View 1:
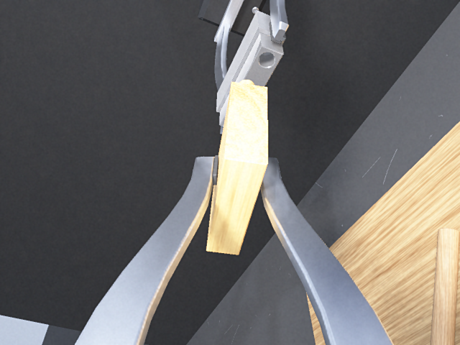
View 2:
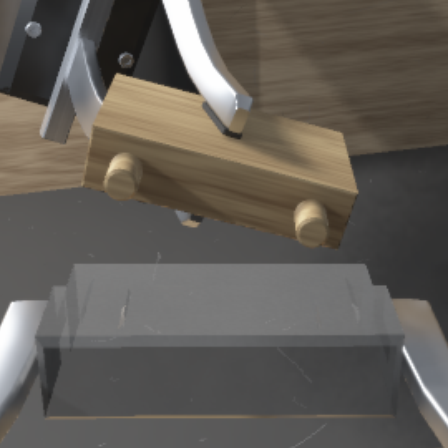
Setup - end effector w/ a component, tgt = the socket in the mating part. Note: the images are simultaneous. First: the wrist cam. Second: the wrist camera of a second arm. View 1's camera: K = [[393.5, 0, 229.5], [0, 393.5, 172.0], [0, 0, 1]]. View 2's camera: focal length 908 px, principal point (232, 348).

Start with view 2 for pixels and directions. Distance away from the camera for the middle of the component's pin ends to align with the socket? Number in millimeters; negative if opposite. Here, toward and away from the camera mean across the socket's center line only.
6
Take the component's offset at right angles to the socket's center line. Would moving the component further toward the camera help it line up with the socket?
No
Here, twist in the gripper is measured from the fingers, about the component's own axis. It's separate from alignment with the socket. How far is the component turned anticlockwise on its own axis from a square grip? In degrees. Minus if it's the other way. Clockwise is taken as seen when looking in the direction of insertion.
-9
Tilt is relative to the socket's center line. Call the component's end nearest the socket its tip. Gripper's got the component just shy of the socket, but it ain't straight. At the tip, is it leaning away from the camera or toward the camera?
Away
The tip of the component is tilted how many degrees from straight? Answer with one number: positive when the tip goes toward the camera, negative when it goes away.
-3°
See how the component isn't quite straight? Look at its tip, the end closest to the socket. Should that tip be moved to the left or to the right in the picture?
Right
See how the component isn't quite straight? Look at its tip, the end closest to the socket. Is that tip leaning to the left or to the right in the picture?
Left
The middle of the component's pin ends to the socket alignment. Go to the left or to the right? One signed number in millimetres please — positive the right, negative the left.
0
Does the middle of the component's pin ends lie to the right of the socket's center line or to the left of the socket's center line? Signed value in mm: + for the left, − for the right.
0
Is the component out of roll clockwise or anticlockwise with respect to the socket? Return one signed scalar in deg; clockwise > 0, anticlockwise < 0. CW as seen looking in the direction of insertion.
-14
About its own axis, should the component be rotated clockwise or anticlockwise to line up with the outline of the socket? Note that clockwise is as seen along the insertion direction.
clockwise
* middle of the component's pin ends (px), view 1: (238, 121)
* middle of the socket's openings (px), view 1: (248, 92)
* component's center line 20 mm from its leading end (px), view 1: (236, 155)
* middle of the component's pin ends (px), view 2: (218, 210)
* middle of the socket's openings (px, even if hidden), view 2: (220, 291)
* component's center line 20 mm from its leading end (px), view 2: (220, 172)
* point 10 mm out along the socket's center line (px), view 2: (220, 267)
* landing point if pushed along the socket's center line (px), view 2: (218, 261)
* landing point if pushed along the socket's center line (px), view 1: (238, 88)
